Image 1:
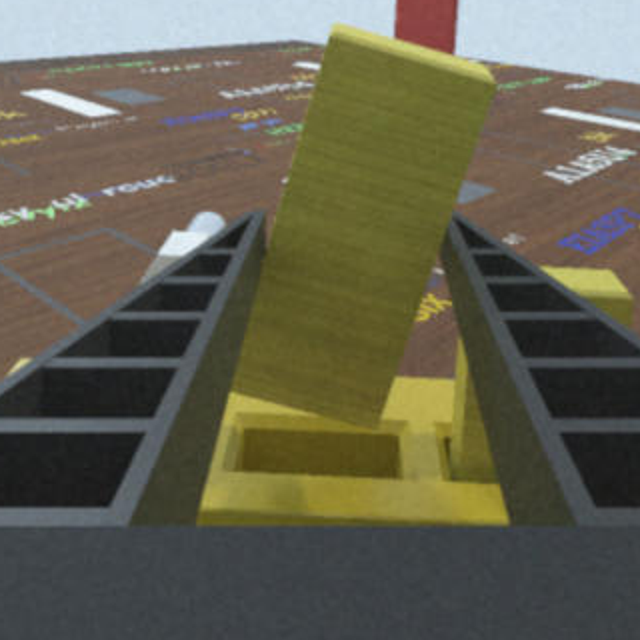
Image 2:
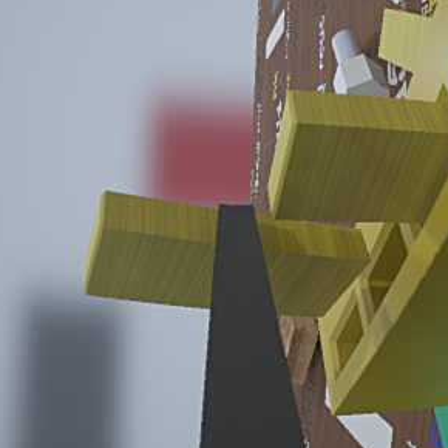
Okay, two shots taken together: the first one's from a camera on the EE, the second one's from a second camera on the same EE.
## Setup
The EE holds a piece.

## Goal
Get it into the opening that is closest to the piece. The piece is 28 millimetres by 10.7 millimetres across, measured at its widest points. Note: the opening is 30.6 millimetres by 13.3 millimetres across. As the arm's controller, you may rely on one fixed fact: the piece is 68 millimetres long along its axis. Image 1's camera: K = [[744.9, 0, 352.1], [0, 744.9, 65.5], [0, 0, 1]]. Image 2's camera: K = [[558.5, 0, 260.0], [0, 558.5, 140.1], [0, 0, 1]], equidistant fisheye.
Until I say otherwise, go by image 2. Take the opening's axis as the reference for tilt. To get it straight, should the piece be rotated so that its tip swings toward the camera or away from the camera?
Toward the camera
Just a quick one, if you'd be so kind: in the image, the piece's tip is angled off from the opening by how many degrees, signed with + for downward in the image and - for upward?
+4°
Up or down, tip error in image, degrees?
Down 4°
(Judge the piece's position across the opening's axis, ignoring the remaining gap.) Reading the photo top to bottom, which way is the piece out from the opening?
Toward the bottom
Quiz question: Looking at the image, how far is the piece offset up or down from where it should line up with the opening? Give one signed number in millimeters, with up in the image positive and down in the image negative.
-2.1 mm
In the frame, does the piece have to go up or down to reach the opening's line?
It has to go up in the frame.
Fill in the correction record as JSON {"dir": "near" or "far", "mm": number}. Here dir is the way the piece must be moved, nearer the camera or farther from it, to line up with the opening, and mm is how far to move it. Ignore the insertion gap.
{"dir": "near", "mm": 3.1}
